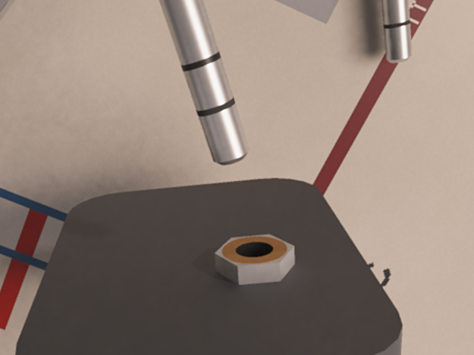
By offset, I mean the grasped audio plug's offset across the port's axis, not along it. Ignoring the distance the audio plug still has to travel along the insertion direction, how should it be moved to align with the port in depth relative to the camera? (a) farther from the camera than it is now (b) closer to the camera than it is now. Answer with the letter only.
b
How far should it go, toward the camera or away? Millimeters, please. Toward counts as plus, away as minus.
+0.8 mm
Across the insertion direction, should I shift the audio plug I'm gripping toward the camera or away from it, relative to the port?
I should shift it toward the camera.
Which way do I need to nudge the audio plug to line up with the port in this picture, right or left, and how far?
Right, 2.8 mm
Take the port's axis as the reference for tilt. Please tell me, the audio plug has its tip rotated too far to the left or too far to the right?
Too far to the right.
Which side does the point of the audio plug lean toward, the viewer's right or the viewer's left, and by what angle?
The viewer's right, 14°
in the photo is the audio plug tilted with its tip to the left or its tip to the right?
right
